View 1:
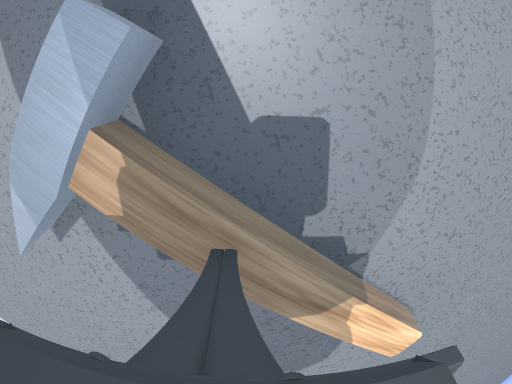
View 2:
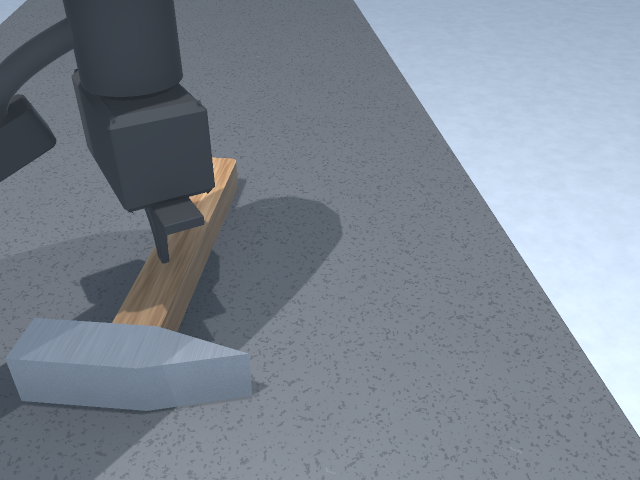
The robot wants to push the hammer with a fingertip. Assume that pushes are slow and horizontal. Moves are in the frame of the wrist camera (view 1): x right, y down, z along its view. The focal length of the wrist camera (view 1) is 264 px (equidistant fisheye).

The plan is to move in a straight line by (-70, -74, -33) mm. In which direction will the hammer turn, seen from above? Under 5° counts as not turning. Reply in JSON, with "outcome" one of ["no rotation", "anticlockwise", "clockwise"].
{"outcome": "anticlockwise"}

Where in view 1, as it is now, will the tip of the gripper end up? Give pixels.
(39, 58)

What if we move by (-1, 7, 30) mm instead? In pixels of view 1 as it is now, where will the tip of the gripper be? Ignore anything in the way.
(229, 253)
